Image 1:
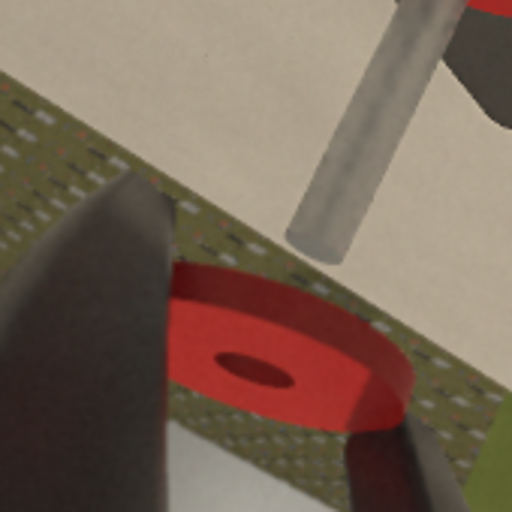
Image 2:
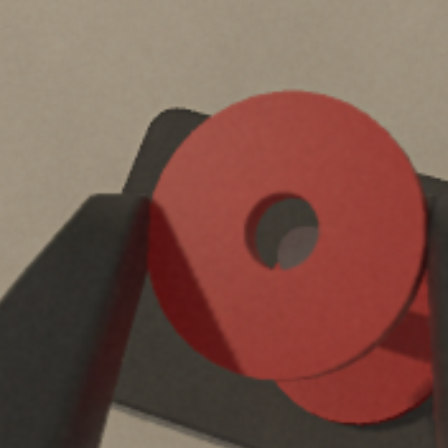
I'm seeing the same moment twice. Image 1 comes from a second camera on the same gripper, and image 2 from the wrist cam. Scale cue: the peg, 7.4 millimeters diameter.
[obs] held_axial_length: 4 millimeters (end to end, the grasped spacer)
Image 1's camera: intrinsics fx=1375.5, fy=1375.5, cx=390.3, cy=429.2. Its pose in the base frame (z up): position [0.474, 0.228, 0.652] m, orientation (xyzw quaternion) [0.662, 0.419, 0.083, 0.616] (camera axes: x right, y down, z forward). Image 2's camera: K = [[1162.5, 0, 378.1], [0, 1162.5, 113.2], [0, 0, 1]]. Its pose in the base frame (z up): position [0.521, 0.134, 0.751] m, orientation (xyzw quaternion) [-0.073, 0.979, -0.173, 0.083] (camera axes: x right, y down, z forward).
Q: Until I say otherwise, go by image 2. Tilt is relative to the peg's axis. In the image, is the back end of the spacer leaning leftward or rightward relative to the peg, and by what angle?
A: Leftward, 5°

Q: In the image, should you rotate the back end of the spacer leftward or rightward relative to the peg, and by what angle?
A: Rightward, 5°

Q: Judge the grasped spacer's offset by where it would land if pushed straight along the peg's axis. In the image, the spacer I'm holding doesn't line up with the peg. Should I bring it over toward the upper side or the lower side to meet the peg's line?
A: upper

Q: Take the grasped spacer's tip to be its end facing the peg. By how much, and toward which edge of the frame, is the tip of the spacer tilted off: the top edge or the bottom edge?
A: 6° toward the top edge

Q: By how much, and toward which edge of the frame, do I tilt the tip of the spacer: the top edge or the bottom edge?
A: 6° toward the bottom edge
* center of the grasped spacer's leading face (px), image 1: [266, 334]
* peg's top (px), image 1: [313, 248]
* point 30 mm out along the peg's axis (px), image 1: [198, 481]
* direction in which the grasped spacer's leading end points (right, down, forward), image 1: [0.28, -0.92, 0.28]
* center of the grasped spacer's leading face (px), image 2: [292, 236]
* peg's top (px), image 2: [304, 252]
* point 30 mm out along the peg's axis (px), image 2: [250, 187]
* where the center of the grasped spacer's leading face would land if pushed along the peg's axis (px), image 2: [310, 258]
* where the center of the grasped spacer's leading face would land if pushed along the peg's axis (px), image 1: [311, 244]
